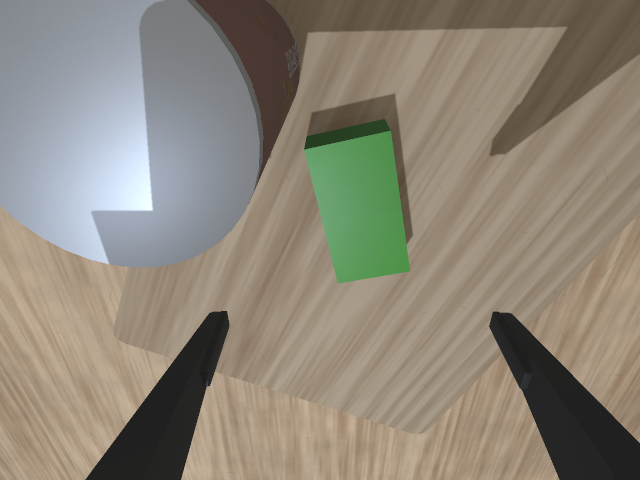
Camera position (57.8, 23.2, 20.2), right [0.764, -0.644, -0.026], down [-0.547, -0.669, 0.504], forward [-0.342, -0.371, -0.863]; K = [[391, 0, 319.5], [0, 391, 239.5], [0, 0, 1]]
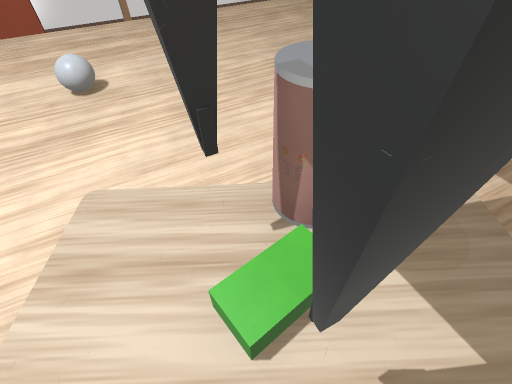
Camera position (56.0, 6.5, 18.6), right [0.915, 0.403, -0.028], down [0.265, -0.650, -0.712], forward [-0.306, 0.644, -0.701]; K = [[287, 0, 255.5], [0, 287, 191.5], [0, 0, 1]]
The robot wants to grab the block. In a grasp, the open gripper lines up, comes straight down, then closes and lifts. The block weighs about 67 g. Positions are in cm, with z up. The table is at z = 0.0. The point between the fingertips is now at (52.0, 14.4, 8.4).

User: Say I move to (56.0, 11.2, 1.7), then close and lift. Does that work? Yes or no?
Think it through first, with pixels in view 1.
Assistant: Open fingertips: (350, 235) and (542, 234)
Their height above the table: 1.7 cm
Way in: a finger hits the block at (349, 245).
Answer: No
